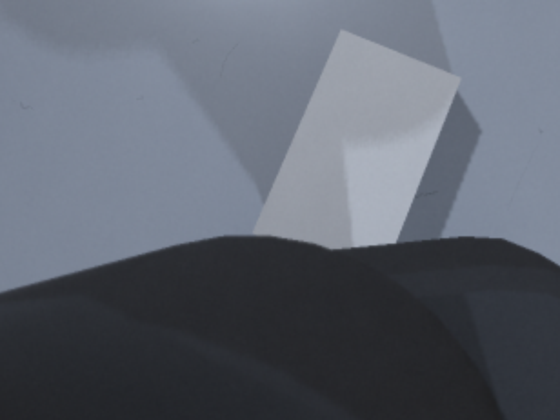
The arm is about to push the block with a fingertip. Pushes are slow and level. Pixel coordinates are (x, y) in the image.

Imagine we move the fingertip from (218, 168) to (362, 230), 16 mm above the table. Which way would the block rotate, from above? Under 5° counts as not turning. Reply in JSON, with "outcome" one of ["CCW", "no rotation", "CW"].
{"outcome": "CCW"}

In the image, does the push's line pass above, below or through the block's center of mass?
Below it

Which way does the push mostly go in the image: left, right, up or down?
right
